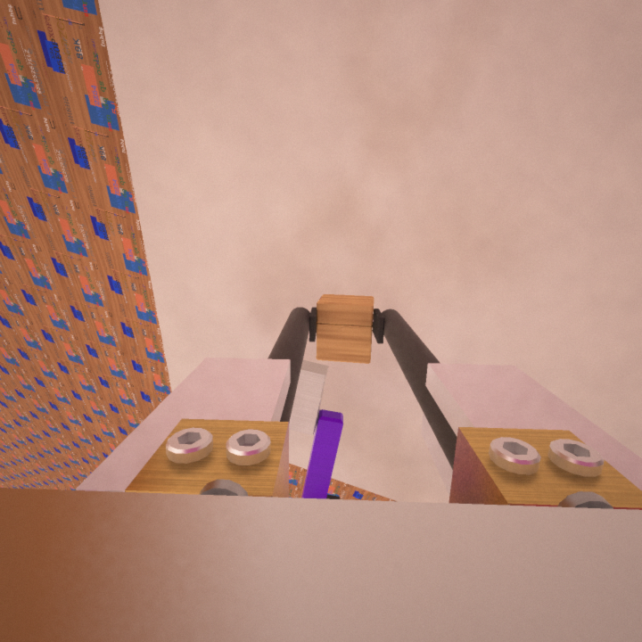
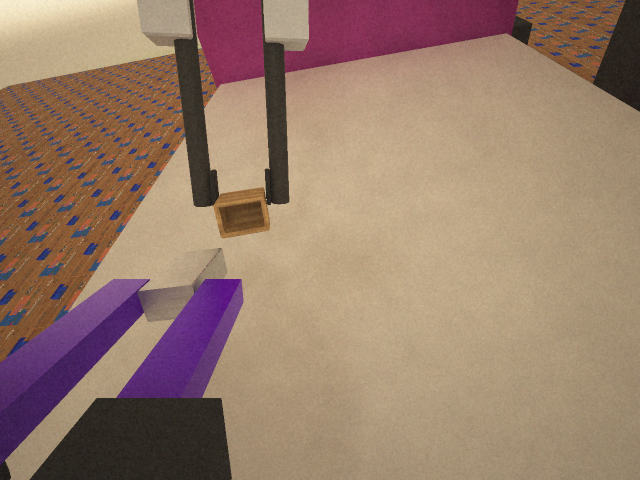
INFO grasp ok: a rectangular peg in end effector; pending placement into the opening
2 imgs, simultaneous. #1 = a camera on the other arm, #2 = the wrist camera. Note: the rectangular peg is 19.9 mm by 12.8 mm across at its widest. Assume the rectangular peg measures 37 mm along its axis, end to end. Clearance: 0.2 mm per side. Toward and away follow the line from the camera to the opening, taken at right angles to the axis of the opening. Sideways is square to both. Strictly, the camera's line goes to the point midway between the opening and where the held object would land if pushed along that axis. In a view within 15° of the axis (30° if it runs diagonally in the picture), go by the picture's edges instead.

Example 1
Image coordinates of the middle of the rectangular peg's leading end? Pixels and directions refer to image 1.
(309, 366)
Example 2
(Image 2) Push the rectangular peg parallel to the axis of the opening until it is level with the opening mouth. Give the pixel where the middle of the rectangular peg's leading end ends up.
(208, 252)
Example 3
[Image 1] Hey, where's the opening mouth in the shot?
(344, 355)
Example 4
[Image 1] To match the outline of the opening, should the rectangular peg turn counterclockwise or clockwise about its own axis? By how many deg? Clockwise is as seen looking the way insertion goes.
0.2 degrees counterclockwise
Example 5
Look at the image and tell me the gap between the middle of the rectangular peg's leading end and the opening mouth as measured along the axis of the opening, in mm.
13.7
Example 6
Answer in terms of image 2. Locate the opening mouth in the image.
(242, 217)
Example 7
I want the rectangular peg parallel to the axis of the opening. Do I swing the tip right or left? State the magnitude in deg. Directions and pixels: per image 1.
9.7 degrees left
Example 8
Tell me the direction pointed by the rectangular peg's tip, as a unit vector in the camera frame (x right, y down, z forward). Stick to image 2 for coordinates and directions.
[0.00, -0.33, 0.94]
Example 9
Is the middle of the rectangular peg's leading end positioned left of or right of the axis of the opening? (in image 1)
Left
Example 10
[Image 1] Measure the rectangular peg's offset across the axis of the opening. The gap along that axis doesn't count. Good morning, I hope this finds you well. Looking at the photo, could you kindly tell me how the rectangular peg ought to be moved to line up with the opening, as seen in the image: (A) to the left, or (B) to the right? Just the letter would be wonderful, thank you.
B
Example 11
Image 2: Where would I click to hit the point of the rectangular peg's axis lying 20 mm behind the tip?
(187, 282)
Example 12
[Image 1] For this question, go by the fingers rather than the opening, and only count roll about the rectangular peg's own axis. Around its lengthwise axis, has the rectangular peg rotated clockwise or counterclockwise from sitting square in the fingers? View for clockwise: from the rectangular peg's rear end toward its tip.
Counterclockwise
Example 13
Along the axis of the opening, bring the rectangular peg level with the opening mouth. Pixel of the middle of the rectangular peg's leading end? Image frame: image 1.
(309, 342)
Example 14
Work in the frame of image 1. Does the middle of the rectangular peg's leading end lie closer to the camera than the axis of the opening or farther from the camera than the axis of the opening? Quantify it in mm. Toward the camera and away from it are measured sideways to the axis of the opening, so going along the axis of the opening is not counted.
17.2 mm farther
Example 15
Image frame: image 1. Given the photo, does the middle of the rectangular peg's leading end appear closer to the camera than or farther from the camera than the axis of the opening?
Farther
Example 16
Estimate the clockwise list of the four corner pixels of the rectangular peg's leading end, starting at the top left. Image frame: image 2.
(179, 252), (221, 247), (228, 273), (186, 277)
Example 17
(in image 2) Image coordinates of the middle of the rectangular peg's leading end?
(203, 262)
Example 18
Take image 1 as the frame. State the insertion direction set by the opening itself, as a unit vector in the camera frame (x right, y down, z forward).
[0.01, -0.96, -0.28]
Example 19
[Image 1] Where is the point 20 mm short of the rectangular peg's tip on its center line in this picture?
(303, 398)
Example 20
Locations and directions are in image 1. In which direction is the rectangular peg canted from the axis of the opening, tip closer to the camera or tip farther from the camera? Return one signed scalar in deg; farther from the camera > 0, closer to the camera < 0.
-0.1
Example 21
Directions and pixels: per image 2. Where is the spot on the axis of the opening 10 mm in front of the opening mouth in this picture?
(241, 223)
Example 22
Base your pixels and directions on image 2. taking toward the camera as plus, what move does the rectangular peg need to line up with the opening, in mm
+22.6 mm
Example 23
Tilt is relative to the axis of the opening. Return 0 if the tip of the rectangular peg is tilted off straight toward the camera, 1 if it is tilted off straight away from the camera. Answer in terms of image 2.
0
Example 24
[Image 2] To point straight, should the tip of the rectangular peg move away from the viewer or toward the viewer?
away
